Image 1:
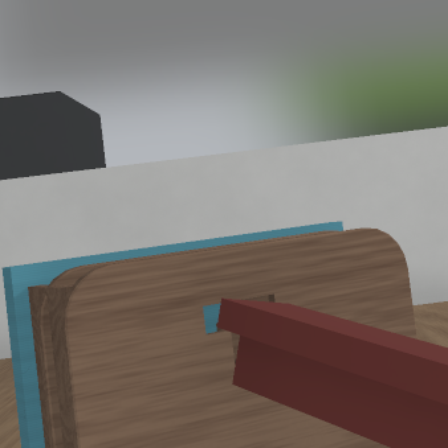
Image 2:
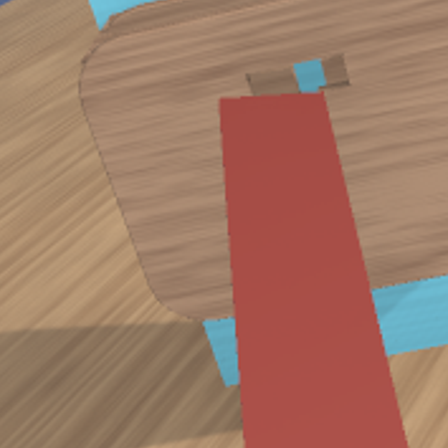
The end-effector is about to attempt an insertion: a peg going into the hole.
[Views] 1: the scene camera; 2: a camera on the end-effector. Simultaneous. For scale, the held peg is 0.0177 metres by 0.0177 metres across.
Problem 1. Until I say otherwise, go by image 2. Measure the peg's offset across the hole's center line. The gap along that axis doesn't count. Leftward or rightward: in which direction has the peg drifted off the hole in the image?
Leftward
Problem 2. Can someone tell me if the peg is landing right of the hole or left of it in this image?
It's landing left of it.
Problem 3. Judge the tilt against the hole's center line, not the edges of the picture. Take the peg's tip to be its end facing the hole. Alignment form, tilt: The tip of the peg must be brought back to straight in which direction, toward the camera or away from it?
The tip must be brought back 6.7° away from the camera.
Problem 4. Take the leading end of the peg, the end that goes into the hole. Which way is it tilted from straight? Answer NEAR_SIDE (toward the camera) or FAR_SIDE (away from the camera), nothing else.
NEAR_SIDE
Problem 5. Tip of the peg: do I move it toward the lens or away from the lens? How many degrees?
Away from the lens, 6.7°
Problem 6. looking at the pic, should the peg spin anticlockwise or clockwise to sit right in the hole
anticlockwise
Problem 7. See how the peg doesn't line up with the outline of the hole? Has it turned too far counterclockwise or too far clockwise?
clockwise
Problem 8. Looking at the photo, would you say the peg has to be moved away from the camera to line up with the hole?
No
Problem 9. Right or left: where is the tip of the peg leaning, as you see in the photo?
left
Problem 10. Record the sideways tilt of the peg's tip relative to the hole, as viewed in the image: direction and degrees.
Left, 9.2°
